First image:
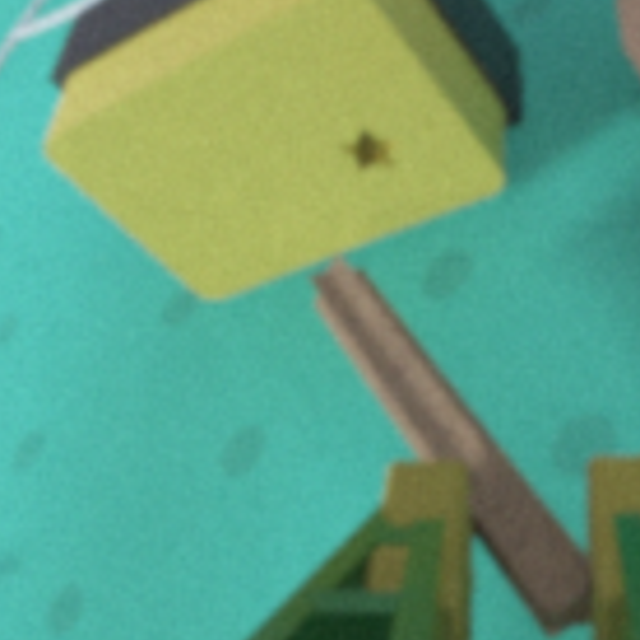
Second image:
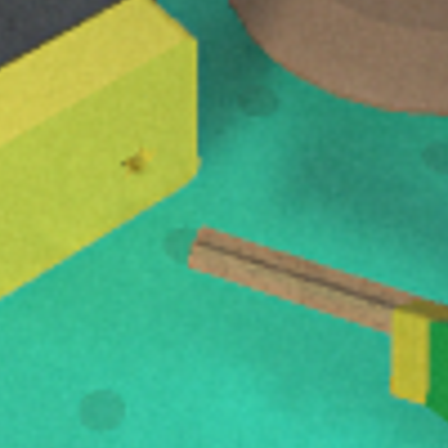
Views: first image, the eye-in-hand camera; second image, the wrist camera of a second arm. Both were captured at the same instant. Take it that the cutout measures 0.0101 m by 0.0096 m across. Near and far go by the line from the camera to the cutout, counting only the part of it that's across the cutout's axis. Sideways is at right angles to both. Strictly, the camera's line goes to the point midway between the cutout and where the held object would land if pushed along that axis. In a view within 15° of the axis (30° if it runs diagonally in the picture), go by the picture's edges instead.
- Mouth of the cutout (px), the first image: (371, 151)
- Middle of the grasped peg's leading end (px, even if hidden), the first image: (333, 280)
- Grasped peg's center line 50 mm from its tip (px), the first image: (502, 509)
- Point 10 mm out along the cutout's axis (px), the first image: (366, 198)
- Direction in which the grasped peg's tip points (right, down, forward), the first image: [-0.50, -0.56, 0.67]
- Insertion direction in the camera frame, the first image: [-0.02, -0.81, 0.59]
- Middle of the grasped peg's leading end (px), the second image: (193, 246)
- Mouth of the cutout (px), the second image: (138, 162)
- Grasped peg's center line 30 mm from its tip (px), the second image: (337, 293)
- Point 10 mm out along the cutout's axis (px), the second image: (167, 192)
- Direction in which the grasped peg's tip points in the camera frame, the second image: [-0.93, -0.30, 0.23]
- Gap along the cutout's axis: 24.4 mm
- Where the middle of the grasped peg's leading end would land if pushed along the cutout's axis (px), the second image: (122, 171)
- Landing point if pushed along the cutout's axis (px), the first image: (348, 160)

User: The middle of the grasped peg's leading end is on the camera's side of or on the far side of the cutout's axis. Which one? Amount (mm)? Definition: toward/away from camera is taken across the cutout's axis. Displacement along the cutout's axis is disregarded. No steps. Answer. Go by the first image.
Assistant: Far side, 2.5 mm

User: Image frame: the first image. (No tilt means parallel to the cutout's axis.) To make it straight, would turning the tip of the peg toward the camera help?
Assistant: Yes

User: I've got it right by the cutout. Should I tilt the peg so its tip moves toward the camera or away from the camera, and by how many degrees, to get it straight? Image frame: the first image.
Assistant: Tip toward the camera, 19.0°

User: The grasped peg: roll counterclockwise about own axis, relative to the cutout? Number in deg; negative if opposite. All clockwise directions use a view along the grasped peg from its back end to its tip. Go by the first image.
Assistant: -26.1

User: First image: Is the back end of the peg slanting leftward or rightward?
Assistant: It slants rightward.

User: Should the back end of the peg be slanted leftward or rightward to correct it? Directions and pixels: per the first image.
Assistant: It should be slanted leftward.
